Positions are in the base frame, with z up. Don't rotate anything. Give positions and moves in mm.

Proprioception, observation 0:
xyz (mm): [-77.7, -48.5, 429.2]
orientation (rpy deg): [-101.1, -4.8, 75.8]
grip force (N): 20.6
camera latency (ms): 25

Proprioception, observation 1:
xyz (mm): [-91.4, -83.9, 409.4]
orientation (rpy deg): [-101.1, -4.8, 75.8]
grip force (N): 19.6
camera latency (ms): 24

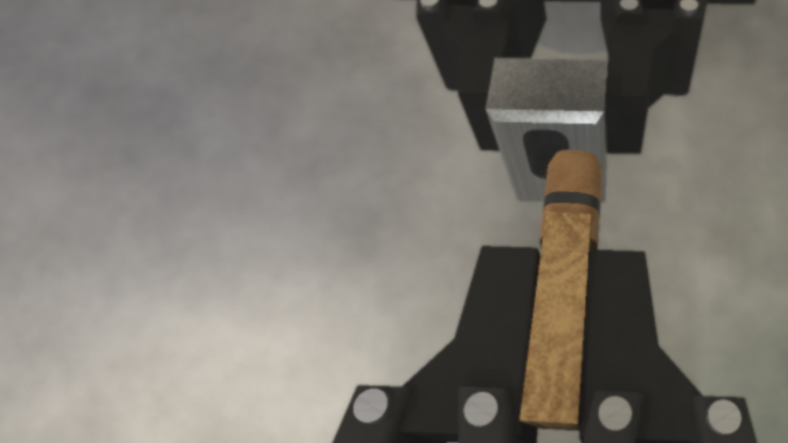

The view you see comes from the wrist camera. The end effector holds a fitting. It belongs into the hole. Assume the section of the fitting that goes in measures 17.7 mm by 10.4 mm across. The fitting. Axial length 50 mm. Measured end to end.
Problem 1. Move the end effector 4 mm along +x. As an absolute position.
[-87.4, -83.9, 409.4]
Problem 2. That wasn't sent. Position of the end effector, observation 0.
[-77.7, -48.5, 429.2]
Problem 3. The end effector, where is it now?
[-91.4, -83.9, 409.4]
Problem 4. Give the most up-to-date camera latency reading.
24 ms
